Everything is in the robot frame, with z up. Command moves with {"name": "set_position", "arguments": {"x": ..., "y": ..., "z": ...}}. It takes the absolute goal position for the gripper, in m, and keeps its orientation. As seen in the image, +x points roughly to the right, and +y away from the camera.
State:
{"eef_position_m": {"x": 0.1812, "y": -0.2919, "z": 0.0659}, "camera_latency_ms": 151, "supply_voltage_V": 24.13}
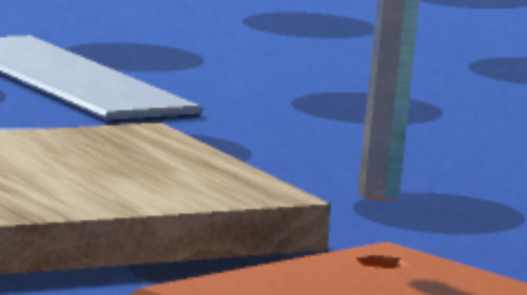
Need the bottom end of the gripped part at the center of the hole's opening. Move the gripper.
{"name": "set_position", "arguments": {"x": 0.1823, "y": -0.2921, "z": 0.0573}}
